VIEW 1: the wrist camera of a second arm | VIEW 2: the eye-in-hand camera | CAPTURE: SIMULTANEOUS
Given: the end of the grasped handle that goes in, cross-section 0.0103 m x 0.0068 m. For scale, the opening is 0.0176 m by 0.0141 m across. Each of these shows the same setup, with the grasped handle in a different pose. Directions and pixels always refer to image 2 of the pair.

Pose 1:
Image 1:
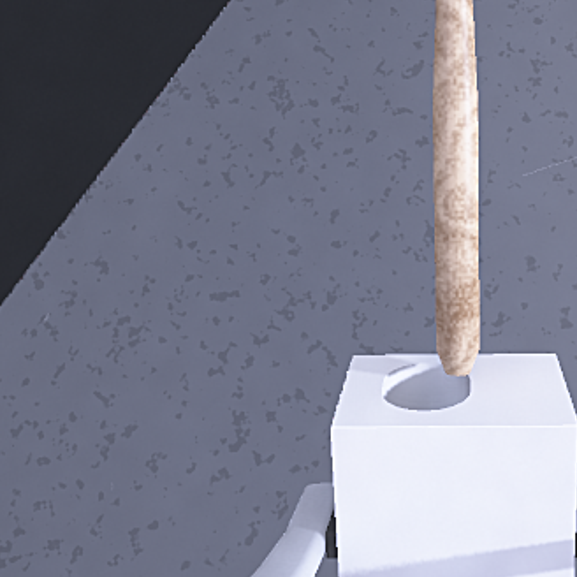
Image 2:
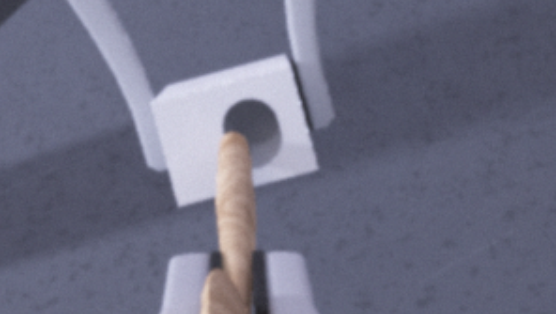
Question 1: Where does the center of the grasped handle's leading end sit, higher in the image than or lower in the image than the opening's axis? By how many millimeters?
Lower, 3 mm

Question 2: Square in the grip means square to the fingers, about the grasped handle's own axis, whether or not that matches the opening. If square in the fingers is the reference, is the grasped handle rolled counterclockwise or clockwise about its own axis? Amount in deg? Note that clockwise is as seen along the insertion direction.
Counterclockwise, 15°

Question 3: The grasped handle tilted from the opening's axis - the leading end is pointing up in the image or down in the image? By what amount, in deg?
Up, 6°
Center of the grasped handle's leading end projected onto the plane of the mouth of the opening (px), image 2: (235, 147)
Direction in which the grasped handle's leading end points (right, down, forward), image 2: [0.00, -0.11, 0.99]

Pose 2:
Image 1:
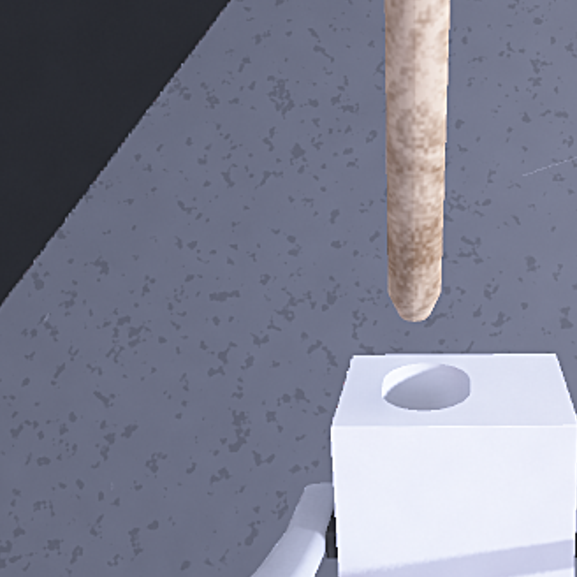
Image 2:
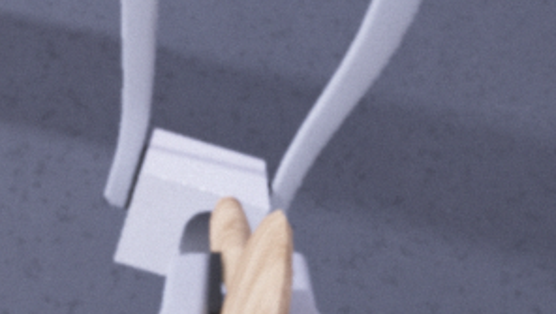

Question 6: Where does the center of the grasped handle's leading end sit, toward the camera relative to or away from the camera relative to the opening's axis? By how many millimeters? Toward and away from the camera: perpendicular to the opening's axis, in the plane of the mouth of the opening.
Toward, 15 mm

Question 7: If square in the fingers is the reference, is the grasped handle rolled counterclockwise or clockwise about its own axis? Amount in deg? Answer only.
Clockwise, 19°

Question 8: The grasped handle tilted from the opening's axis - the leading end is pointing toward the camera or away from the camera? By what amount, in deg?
Away, 15°
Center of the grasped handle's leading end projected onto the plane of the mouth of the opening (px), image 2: (226, 187)
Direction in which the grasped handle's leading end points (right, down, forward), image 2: [-0.03, 0.13, 0.99]

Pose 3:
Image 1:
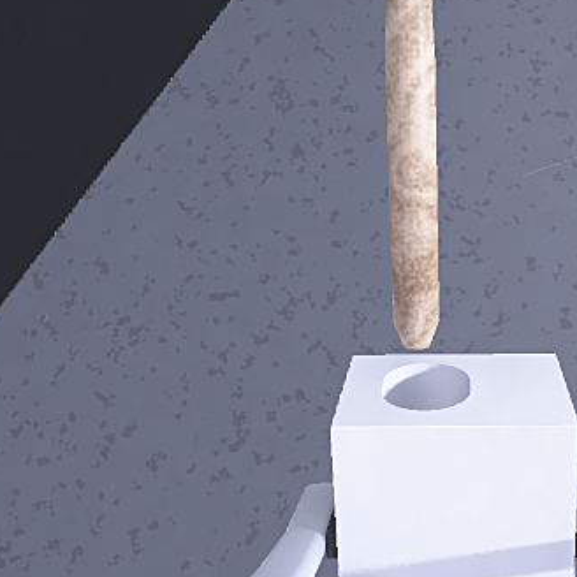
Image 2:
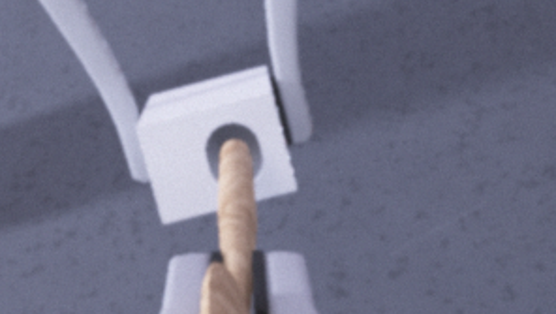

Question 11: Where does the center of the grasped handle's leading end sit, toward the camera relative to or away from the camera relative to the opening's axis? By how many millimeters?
Toward, 2 mm

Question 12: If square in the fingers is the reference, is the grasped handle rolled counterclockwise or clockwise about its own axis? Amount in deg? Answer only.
Counterclockwise, 14°

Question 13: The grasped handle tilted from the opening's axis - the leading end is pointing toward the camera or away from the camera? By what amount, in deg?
0°
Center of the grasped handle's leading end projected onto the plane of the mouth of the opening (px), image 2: (237, 147)
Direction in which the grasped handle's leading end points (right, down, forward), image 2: [0.01, -0.08, 1.00]
